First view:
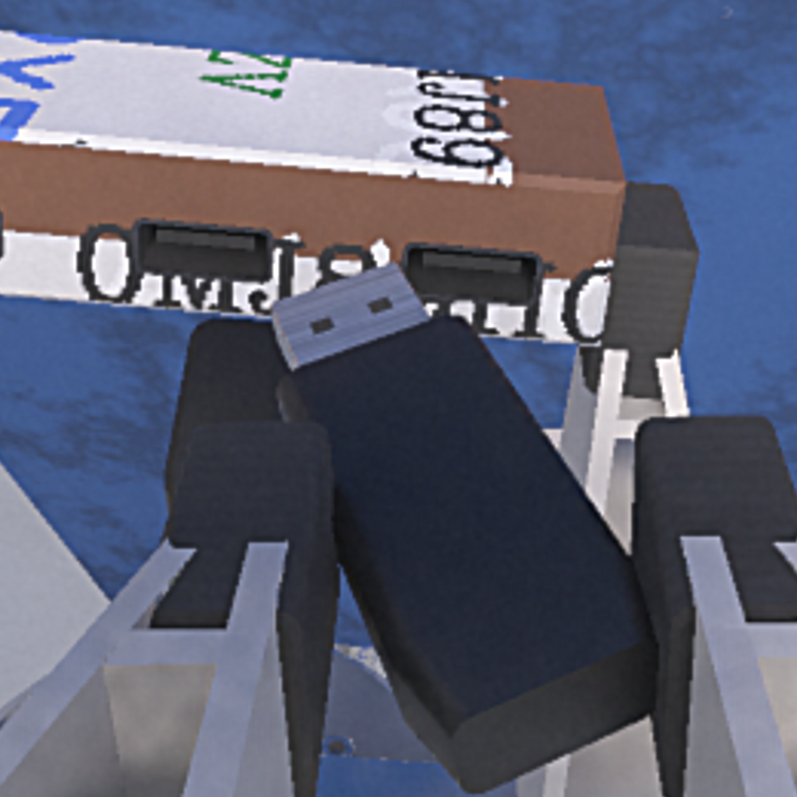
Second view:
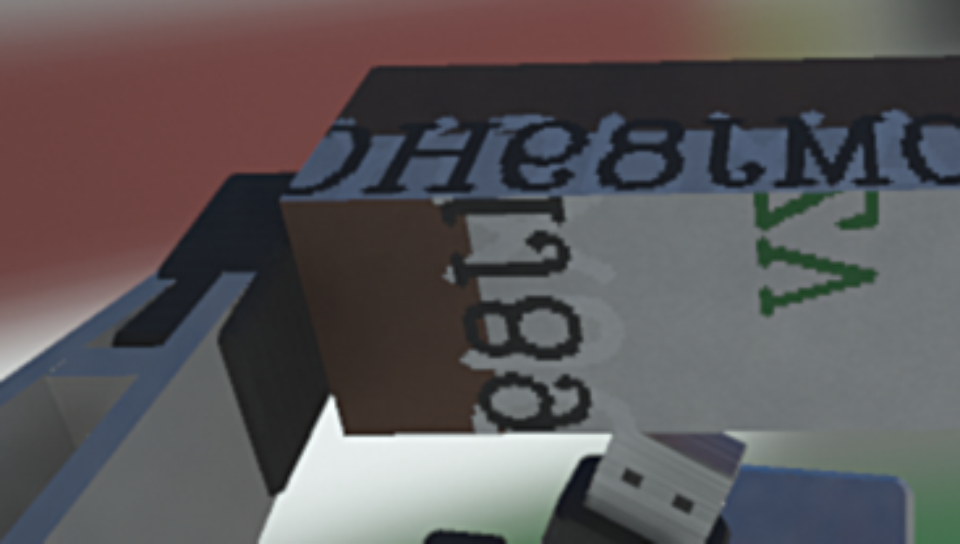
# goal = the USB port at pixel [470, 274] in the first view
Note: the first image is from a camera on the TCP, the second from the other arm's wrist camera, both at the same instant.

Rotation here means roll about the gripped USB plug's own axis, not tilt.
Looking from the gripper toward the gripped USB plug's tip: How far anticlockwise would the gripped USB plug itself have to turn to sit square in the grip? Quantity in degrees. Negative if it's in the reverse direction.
-6.7
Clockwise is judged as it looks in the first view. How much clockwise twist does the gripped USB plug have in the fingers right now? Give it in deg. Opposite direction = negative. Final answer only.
-6.7
